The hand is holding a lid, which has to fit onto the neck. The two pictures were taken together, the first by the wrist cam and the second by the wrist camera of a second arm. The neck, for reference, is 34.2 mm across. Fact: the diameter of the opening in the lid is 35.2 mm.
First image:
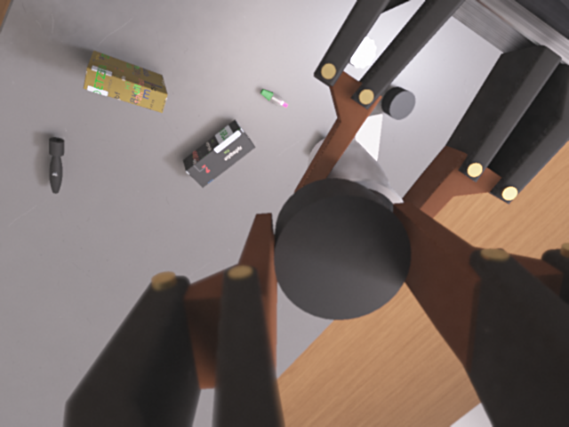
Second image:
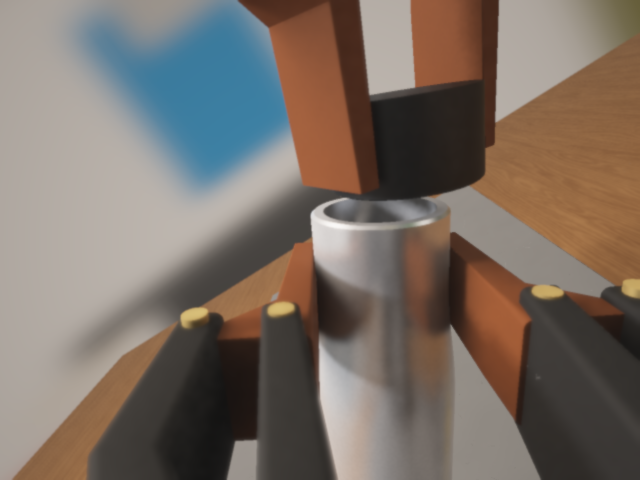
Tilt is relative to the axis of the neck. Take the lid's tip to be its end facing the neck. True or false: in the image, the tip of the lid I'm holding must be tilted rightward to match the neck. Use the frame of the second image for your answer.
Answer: False

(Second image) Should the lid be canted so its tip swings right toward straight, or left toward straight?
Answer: Left

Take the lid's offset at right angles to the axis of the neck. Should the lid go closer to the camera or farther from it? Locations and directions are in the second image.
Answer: Closer

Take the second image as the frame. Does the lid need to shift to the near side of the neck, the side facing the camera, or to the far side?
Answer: near

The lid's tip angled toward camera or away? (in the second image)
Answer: away

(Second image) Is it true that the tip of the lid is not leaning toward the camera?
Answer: Yes
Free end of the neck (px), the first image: (358, 226)
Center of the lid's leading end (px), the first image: (331, 233)
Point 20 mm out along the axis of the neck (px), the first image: (366, 250)
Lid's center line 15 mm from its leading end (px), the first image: (338, 252)
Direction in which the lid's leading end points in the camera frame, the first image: [0.01, -0.31, 0.95]
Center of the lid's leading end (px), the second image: (404, 178)
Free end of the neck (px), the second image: (378, 207)
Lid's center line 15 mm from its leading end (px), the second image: (399, 119)
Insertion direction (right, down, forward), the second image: [0.08, 0.95, 0.30]
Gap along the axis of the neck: 6 mm
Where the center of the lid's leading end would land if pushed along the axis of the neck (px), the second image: (404, 200)
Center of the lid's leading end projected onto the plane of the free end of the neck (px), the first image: (330, 227)
